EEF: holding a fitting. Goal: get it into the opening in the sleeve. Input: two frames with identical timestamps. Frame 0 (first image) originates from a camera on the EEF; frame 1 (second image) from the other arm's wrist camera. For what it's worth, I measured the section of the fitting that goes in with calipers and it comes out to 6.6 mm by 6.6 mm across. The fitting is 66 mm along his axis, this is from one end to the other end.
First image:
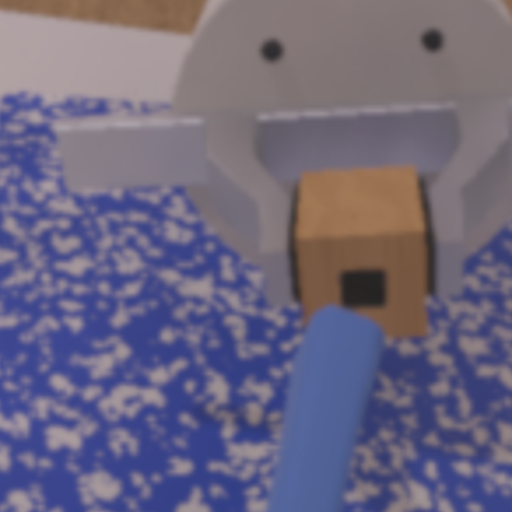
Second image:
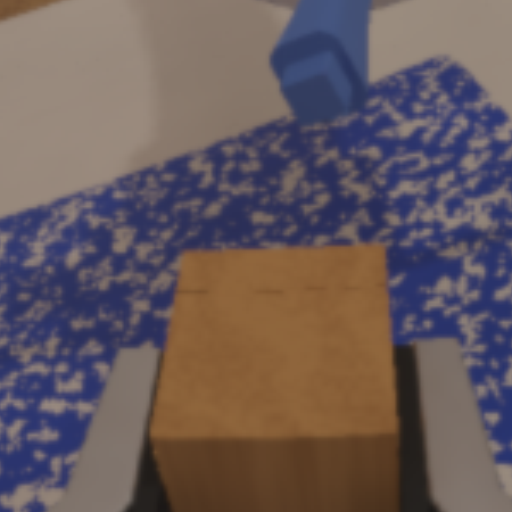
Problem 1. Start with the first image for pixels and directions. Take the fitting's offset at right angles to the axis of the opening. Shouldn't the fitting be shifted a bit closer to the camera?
No
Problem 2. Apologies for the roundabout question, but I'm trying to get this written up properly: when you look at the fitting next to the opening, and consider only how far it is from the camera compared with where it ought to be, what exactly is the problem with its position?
It's too close to the camera
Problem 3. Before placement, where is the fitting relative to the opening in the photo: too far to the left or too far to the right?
It's too far to the left.
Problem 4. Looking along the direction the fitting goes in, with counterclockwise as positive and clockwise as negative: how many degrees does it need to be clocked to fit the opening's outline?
23°
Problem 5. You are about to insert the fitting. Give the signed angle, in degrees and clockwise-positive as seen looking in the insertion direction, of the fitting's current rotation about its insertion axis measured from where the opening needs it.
+23°
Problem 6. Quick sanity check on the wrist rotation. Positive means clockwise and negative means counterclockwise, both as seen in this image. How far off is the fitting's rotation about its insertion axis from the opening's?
23°
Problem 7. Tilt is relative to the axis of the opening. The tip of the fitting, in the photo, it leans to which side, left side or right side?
right
